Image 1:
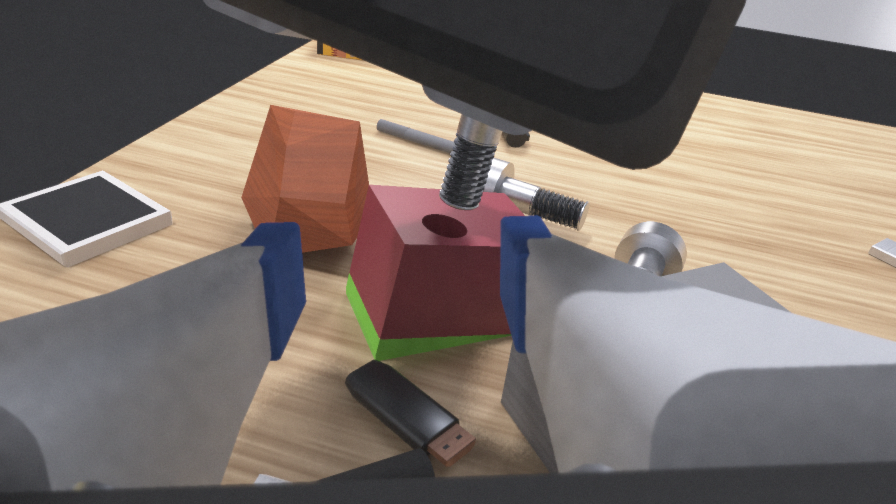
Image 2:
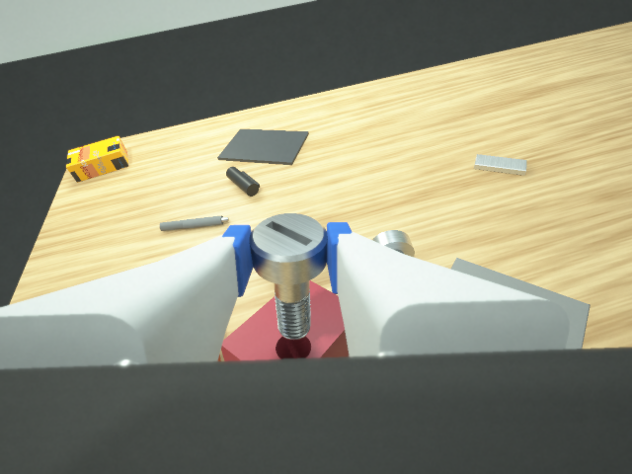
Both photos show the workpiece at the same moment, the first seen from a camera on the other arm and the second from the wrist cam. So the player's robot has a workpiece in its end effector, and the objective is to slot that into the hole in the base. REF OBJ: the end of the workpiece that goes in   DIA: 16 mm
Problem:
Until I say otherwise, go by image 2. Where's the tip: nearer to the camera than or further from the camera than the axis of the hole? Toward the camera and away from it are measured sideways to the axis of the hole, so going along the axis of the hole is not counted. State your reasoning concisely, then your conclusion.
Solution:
Image 2: tip at [294, 327], hole at [293, 347]
Image 1: tip at [458, 200], hole at [444, 225]
Let g be the gap along the axis, d the offset away from image 2's camera, and s the offset to the right in image 2
s ≈ 1.2 mm
In image 2 it looks 9.2 mm out along the axis: 0.58 g + 0.82 d = 9.2
In image 1 it looks 10.3 mm out along the axis: 0.9 g + 0.42 d - 0.13 s = 10.3
Solving: g = 9.5 mm, d = 4.5 mm
=> Further
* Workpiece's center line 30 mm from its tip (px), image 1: [480, 125]
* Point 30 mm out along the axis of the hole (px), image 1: [466, 152]
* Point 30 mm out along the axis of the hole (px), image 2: [290, 306]
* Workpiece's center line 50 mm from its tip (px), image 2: [289, 247]
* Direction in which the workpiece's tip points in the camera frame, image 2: [0.01, 0.79, 0.62]
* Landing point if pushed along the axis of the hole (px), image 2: [295, 339]
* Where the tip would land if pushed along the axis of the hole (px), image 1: [452, 223]
